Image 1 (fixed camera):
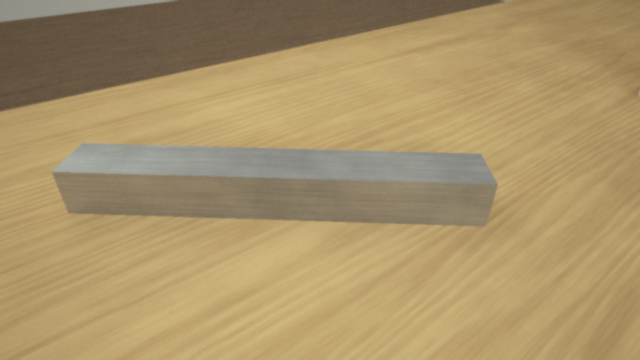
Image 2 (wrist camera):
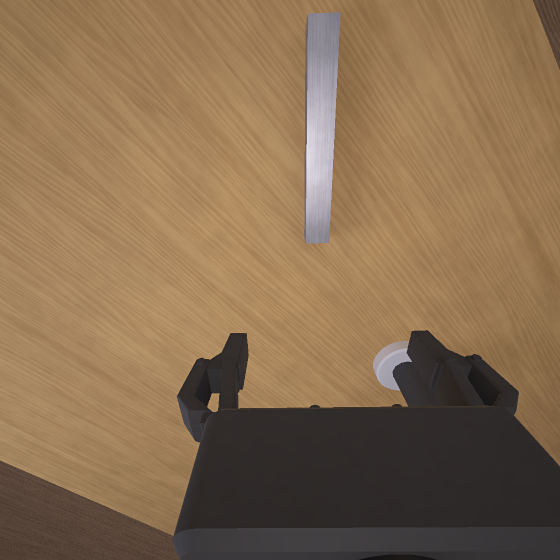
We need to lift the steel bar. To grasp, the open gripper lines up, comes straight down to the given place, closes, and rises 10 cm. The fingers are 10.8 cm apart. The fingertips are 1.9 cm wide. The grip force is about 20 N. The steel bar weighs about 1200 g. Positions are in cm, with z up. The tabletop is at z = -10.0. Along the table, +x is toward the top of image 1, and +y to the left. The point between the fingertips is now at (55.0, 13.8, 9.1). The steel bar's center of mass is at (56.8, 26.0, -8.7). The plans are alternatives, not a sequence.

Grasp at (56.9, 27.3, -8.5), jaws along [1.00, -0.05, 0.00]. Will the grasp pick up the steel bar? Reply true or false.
true

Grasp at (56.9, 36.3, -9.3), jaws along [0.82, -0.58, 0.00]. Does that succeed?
No

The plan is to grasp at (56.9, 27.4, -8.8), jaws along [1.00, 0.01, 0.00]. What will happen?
It's held firmly, and lifts cleanly.

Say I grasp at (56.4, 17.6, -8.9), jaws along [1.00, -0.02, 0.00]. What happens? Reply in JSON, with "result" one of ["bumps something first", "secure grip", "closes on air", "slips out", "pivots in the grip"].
{"result": "pivots in the grip"}

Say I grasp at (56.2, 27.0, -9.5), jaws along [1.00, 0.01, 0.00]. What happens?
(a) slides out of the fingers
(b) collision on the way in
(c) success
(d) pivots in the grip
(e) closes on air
c

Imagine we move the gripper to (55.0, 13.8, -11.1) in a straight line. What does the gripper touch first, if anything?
The table
